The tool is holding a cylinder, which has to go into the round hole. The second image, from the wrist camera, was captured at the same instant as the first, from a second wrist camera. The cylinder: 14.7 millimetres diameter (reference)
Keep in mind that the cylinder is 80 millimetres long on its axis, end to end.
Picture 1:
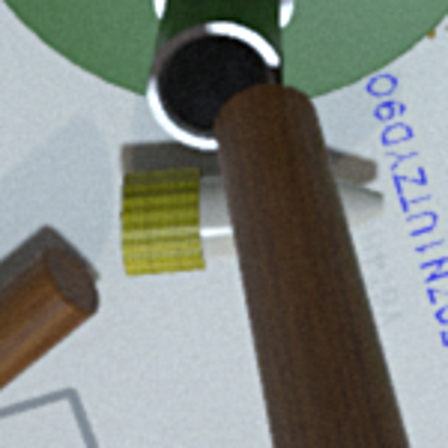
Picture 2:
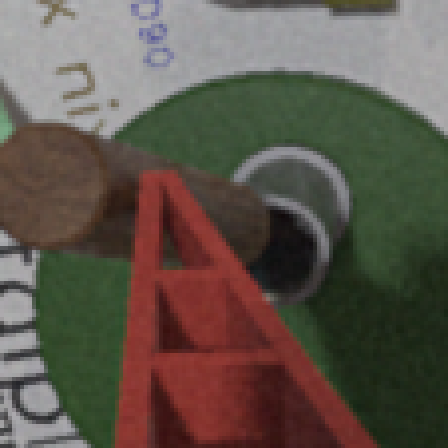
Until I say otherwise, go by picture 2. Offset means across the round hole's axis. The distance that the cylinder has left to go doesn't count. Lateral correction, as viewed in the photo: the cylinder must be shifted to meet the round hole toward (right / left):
Right

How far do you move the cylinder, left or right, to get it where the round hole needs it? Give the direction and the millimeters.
6.9 mm right

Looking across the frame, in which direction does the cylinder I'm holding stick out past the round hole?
To the left.

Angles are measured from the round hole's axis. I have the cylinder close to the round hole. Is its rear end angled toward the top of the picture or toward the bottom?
Top

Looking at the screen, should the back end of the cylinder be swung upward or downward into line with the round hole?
downward

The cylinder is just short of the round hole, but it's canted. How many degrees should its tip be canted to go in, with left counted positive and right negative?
+8°

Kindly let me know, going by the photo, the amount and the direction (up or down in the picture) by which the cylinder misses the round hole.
Up, 4.9 mm

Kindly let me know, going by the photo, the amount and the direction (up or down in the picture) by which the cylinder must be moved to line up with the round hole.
Down, 4.9 mm

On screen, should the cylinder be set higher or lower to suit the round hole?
lower
